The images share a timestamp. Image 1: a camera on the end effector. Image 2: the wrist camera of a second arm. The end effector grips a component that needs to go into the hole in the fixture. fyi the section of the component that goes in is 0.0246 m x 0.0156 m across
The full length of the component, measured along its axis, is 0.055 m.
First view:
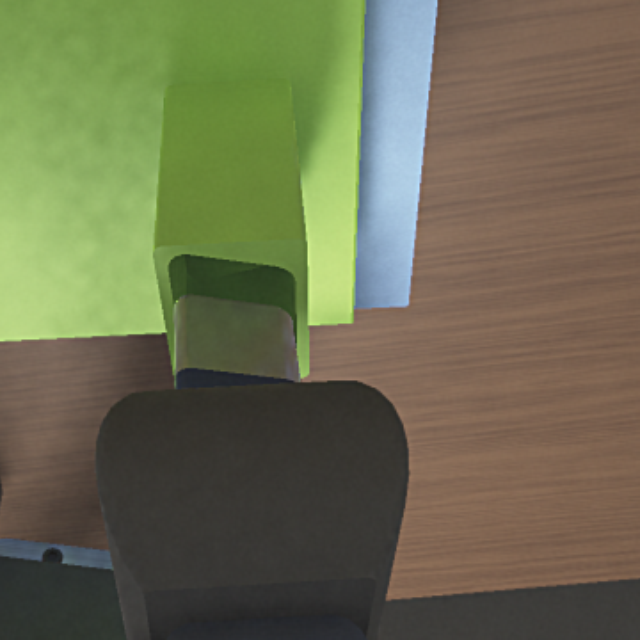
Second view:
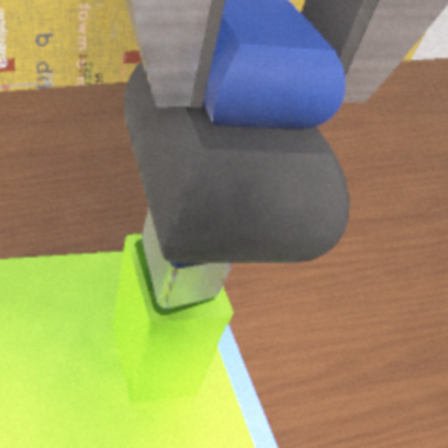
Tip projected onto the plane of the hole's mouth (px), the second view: (177, 281)

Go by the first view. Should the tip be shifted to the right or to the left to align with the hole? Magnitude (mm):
Right, 0.4 mm

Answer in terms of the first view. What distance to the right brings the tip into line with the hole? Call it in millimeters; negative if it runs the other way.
+0.4

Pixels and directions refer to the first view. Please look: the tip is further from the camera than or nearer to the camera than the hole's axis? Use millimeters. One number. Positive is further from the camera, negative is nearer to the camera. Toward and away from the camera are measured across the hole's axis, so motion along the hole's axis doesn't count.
+2.8

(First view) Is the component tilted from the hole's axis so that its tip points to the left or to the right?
Left

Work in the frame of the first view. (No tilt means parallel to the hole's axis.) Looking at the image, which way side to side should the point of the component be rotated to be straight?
Right
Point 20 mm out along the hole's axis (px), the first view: (238, 439)
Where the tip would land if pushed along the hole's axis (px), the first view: (233, 330)
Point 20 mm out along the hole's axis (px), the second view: (194, 208)
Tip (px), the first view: (233, 350)
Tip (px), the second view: (180, 270)

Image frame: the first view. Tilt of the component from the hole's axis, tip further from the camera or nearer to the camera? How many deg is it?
Further, 1 deg
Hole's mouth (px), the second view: (176, 273)
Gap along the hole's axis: 3.7 mm

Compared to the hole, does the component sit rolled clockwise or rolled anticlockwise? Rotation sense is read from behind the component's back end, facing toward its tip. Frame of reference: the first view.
Clockwise
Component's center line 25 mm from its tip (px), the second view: (210, 181)
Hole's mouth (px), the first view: (236, 317)
